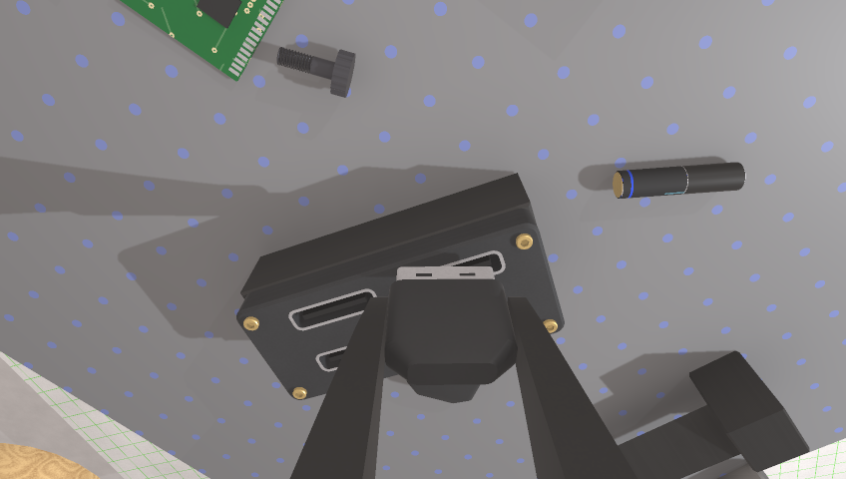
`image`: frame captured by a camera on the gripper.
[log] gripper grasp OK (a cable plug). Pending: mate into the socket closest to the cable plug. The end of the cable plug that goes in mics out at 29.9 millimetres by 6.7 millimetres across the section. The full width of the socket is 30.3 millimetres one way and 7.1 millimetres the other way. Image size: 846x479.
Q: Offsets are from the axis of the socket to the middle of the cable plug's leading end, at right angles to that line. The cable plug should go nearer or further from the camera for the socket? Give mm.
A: Further, 4.7 mm.
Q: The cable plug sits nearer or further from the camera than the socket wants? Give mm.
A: Nearer, 4.7 mm.
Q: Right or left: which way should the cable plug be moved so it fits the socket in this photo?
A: right
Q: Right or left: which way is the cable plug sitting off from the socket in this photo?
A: left
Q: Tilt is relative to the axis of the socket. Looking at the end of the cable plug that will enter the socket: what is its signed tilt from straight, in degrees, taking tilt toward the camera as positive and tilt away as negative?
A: 4°
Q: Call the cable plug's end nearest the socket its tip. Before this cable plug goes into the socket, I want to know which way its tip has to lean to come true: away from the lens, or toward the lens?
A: Away from the lens
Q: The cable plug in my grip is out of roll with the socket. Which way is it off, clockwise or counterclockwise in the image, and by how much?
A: Clockwise, by 20°.
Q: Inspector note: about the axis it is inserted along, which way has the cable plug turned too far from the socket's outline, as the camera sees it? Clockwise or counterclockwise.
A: clockwise
